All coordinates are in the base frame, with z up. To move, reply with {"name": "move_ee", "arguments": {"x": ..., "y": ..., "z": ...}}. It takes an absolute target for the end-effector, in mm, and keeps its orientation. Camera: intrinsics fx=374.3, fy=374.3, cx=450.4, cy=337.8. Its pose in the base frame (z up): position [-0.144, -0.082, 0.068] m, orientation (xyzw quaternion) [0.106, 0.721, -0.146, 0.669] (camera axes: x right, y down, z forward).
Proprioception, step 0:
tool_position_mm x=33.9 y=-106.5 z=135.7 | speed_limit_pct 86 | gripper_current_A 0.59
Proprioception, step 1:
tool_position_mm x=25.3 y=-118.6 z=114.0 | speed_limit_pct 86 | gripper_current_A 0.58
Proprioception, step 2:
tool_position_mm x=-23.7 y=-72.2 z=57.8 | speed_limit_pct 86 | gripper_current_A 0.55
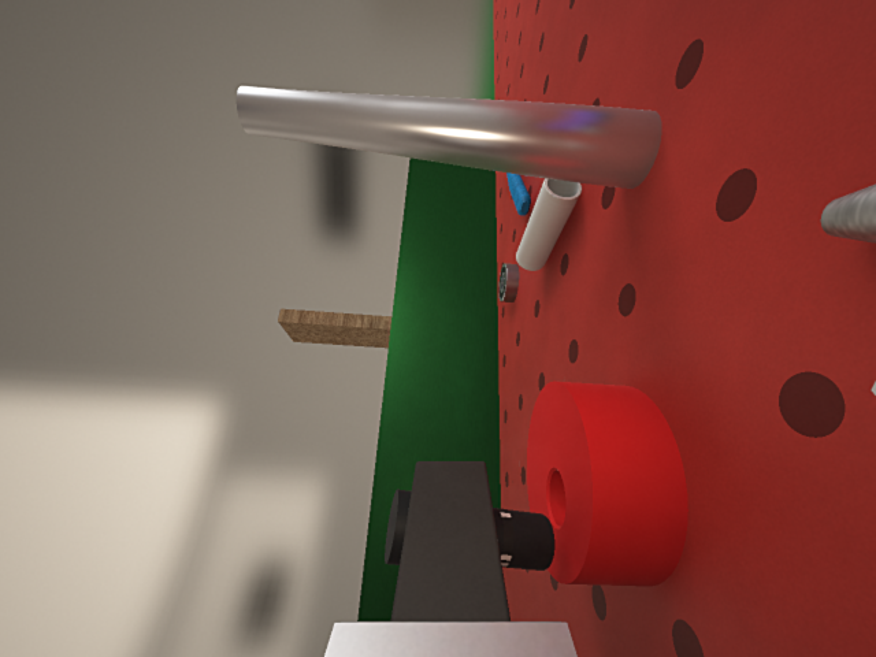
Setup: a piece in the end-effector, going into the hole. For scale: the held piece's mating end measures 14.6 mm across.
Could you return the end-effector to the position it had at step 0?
{"name": "move_ee", "arguments": {"x": 33.9, "y": -106.5, "z": 135.7}}
